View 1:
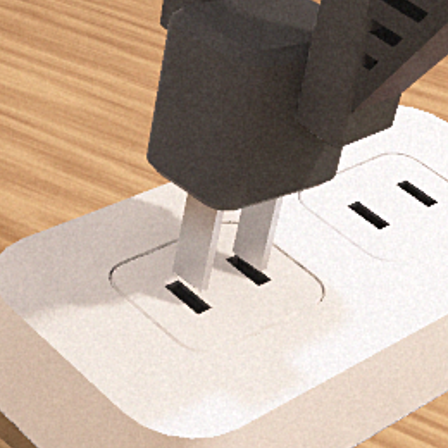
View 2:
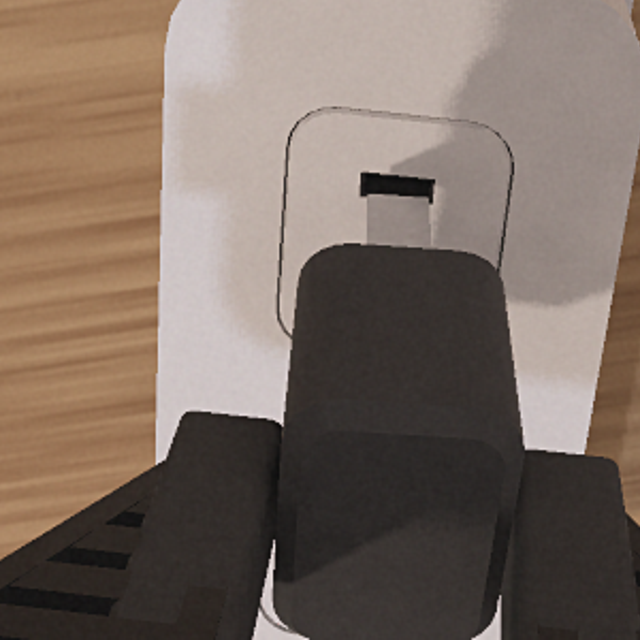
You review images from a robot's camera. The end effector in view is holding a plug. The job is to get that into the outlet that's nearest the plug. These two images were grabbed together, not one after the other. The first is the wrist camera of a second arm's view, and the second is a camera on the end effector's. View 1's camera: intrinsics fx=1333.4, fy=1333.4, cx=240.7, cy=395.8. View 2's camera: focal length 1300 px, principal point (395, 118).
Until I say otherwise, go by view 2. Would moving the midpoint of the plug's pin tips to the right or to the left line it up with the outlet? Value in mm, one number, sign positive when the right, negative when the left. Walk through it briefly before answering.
Tip at (392, 250), outlet at (391, 241)
Gap along the axis ≈ 2.0 mm
Pushed straight in, it lands at (393, 241)
Its miss has a component of 2.2 px to the right
Scale that way ≈ 9.38 px/mm
Offset = 2.2 / 9.38 = 0.2 mm
Answer: -0.2
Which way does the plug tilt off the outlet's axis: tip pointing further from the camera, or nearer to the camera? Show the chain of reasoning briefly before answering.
Tip at (392, 250)
30 mm back along its center line: (393, 453)
If it were straight, that would be at (368, 420)
The difference has a component of 31.4 px further from the camera
At about 9.81 px/mm, that's 31.4 / 9.81 = 3.2 mm
Its rear end leans asin(3.2 / 30) = 6° that way, so its tip points nearer to the camera
Answer: Nearer
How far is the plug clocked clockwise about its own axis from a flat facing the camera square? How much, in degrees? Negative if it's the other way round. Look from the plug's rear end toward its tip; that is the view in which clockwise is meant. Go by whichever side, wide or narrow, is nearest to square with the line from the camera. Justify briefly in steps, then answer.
Across its tip, its midline runs from (362, 248) to (422, 252)
Square to the camera, that would run from (362, 250) to (422, 250)
So it's rolled about 5° clockwise
Answer: 5
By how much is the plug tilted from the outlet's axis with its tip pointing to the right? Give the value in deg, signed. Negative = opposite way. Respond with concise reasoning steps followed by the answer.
Tip at (392, 250)
30 mm back along its center line: (393, 453)
If it were straight, that would be at (368, 420)
The difference has a component of 29.0 px to the right
At about 11.84 px/mm, that's 29.0 / 11.84 = 2.4 mm
Its rear end leans asin(2.4 / 30) = 5° that way, so its tip points to the left
Answer: -5
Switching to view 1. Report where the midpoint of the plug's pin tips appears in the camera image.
(219, 272)
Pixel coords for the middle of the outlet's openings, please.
(218, 283)
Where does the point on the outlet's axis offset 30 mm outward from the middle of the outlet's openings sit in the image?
(252, 115)
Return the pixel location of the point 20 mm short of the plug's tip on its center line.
(245, 153)
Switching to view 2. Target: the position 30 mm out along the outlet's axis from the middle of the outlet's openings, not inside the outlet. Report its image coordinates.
(368, 405)
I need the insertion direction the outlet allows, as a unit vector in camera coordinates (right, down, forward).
[0.06, -0.38, 0.92]
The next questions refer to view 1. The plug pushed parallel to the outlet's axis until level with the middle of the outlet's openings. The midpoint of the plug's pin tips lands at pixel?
(217, 282)
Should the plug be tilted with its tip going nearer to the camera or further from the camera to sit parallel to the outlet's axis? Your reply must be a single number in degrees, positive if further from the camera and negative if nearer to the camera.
8
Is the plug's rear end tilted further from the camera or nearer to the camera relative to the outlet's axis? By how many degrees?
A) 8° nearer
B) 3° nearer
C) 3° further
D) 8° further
D
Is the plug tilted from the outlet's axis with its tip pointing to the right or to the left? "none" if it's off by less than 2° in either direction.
none
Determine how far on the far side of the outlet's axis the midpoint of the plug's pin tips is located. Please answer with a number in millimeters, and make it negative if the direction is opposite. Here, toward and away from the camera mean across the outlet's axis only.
0.1
